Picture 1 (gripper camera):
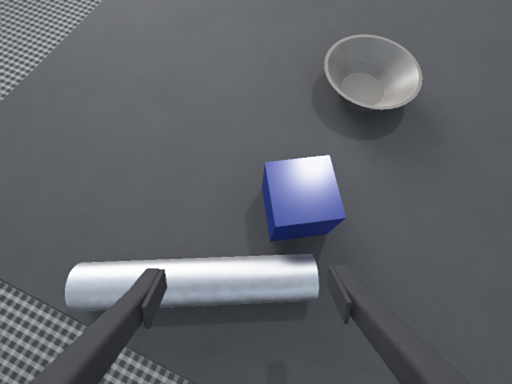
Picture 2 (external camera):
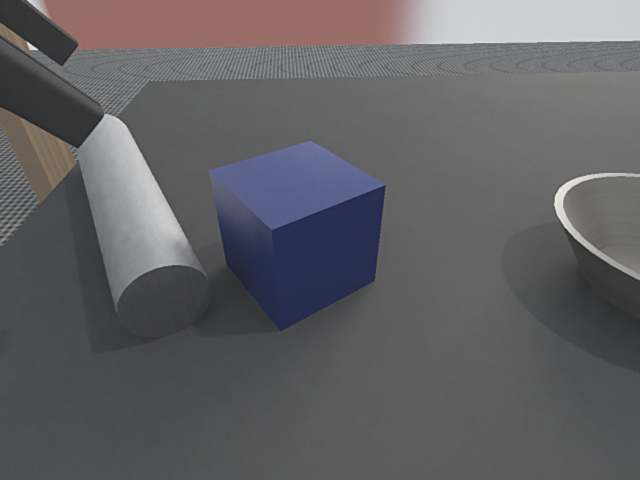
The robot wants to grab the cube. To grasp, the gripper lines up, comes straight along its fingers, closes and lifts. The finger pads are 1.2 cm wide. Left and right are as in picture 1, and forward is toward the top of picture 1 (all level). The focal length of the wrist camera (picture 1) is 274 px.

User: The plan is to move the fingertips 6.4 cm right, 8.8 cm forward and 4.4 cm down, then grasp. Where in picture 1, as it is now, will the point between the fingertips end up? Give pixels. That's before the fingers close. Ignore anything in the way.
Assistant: [326, 169]

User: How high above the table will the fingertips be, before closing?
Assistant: 4.5 cm

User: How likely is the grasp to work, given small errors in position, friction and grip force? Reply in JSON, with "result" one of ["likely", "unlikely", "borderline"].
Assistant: {"result": "unlikely"}

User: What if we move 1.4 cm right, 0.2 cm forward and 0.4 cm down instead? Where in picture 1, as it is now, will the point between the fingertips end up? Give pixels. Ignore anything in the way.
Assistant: [273, 273]

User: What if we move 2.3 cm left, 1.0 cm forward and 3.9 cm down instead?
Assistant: [213, 266]

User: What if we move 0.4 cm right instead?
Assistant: [255, 275]

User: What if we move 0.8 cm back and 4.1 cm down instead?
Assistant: [247, 294]

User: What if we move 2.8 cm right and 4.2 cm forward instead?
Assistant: [294, 203]

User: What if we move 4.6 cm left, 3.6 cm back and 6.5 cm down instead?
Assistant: [181, 337]

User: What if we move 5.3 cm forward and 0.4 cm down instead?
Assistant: [248, 188]

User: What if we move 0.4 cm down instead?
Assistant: [247, 276]
